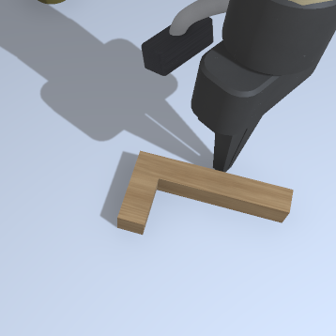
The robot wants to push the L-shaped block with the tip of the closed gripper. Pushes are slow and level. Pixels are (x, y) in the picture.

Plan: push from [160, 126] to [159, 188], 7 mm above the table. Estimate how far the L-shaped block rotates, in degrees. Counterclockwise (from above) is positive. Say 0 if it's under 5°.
21
